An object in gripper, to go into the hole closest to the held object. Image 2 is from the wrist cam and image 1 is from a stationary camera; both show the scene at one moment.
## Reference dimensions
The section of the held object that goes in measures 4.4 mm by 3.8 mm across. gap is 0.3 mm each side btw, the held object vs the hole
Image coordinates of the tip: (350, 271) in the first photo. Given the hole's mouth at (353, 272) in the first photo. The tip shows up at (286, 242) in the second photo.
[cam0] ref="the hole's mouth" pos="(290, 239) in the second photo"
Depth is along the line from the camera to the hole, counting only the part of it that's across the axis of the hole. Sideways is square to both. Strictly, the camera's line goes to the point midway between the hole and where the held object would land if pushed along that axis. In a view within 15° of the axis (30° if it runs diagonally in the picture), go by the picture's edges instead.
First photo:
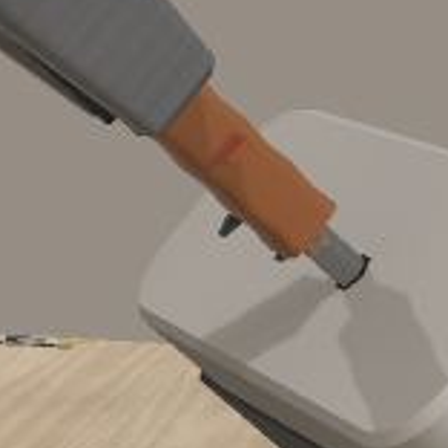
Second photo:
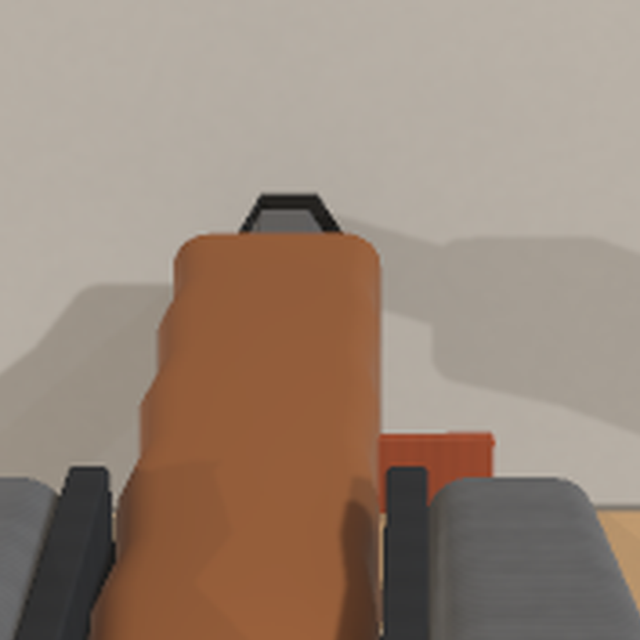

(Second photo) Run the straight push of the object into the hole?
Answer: Yes. It's lined up and straight, so guide it straight in.
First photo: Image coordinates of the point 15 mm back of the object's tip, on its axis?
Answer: (258, 185)
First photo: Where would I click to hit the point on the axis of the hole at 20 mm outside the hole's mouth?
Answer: (227, 156)
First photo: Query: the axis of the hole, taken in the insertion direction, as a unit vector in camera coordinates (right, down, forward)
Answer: [0.63, 0.53, 0.57]
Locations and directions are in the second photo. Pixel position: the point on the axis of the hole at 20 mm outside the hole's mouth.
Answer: (264, 438)
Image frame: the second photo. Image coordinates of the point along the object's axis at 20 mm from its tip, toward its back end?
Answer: (264, 442)
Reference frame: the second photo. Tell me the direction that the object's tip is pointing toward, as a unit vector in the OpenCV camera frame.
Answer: [-0.02, -0.41, 0.91]
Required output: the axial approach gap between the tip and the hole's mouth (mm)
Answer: 0.2 mm
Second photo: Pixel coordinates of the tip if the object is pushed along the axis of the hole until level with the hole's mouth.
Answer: (286, 241)
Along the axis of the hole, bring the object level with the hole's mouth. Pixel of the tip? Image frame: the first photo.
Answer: (351, 272)
